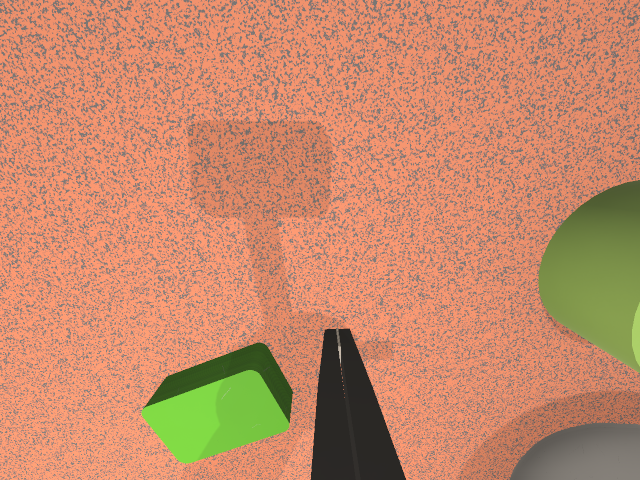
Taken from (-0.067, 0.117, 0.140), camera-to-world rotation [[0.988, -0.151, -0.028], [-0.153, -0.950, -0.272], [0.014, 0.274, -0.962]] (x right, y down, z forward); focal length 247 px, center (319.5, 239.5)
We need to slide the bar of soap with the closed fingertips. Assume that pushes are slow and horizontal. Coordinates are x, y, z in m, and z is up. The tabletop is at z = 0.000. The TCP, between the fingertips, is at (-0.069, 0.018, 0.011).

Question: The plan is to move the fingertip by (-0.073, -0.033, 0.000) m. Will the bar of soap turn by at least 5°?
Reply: No.
